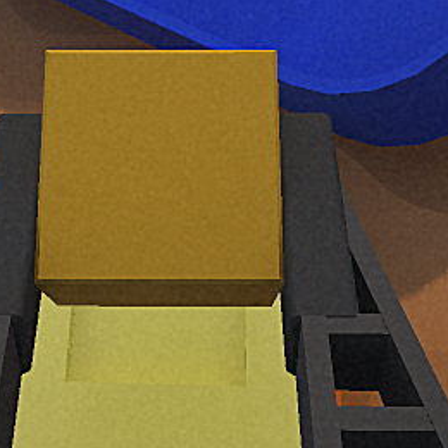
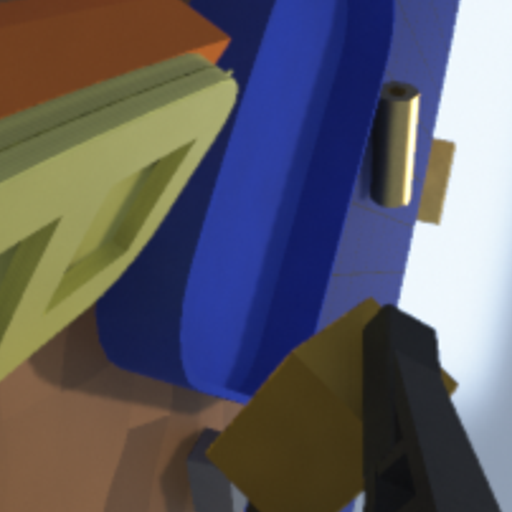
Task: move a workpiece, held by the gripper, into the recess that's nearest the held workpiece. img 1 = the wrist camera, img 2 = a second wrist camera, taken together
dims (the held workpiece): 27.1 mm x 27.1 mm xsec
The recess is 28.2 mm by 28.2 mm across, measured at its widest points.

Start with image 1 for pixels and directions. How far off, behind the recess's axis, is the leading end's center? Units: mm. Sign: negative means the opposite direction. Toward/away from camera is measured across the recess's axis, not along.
-0.2
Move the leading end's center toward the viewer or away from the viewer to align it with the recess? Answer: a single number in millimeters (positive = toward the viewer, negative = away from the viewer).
-0.2
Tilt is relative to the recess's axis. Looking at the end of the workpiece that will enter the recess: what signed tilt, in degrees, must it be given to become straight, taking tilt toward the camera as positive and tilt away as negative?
12°
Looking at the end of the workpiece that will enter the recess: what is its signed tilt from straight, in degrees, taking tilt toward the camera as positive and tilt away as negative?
-12°
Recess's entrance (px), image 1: (159, 295)
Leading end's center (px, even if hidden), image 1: (165, 201)
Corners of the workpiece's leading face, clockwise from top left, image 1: (70, 106), (262, 106), (267, 303), (62, 302)
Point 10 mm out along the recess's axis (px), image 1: (157, 273)
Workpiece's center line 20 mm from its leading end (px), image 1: (160, 164)
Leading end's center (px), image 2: (288, 372)
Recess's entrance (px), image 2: (120, 223)
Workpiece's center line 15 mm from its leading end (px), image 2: (352, 438)
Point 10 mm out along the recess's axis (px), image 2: (166, 261)
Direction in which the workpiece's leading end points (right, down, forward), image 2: [-0.70, -0.71, 0.09]
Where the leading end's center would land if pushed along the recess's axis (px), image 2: (115, 232)
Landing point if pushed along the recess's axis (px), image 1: (171, 295)
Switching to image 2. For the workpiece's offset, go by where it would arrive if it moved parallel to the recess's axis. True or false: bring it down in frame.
False
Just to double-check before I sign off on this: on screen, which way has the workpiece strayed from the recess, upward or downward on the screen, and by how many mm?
Downward, 1.6 mm
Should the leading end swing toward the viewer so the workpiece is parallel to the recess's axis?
Yes
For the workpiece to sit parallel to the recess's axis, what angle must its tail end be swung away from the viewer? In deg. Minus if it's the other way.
10
